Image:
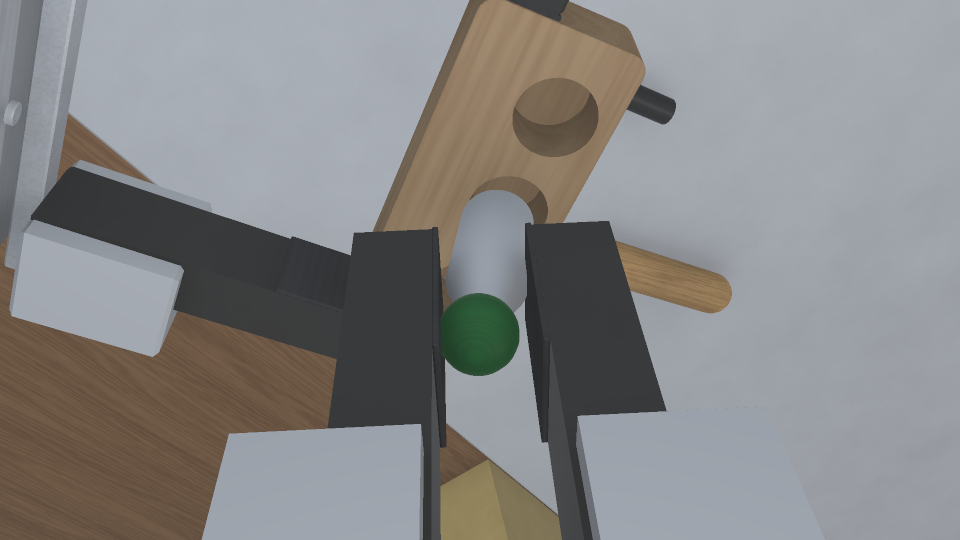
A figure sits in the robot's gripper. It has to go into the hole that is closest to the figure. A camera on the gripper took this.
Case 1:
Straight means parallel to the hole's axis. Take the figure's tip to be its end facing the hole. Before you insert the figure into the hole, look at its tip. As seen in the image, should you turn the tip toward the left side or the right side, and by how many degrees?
The left side, 5 degrees

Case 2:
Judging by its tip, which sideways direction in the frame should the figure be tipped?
Left

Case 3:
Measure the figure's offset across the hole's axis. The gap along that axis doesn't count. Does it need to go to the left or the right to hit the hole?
right

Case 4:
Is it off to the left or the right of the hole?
left

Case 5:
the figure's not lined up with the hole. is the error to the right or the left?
to the left

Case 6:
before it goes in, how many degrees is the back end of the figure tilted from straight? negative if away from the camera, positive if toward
+7°

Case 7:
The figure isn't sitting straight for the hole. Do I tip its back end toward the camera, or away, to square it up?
Away

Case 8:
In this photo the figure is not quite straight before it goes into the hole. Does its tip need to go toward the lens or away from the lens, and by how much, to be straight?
Toward the lens, 7°
